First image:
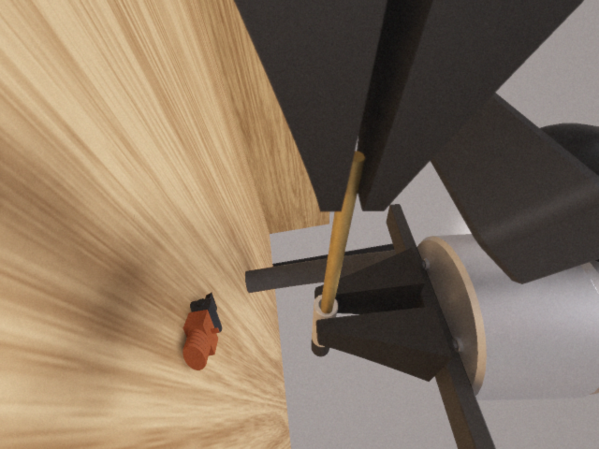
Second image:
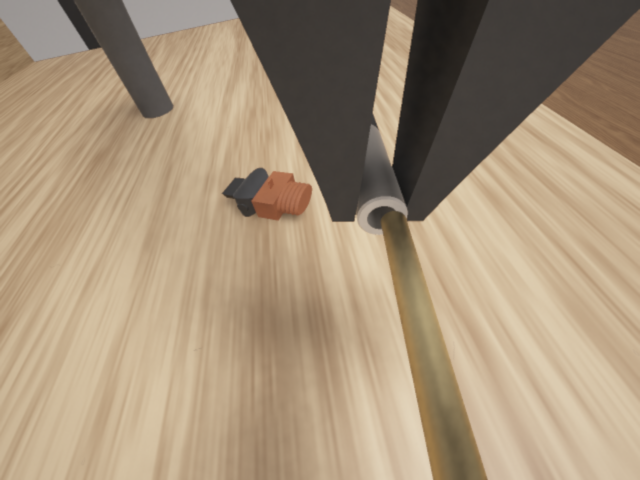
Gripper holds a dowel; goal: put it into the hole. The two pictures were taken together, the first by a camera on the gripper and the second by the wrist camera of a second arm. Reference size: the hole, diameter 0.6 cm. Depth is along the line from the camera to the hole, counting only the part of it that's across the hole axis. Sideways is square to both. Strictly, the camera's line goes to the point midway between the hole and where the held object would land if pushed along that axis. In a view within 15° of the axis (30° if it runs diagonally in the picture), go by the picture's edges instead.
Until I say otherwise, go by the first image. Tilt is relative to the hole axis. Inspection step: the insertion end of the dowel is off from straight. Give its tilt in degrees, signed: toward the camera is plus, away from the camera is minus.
1.8°

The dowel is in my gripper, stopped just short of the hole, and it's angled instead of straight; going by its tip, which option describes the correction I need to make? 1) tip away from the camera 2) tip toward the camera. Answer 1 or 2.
1

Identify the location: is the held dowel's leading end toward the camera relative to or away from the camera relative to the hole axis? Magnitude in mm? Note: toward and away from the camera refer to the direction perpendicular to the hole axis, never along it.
Toward, 1.9 mm
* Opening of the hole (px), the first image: [325, 304]
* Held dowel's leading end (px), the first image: [326, 308]
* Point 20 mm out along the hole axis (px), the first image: [329, 277]
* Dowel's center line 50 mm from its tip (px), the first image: [343, 216]
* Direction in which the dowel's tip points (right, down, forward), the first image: [-0.01, 0.71, 0.70]
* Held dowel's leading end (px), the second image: [393, 220]
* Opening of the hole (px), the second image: [382, 218]
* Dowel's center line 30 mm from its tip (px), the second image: [434, 382]
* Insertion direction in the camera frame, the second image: [0.01, -0.69, 0.72]
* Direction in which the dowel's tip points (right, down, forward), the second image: [0.03, -0.67, 0.74]
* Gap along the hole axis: 0.9 mm
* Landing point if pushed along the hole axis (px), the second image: [392, 217]
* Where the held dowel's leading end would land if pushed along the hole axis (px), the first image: [326, 309]
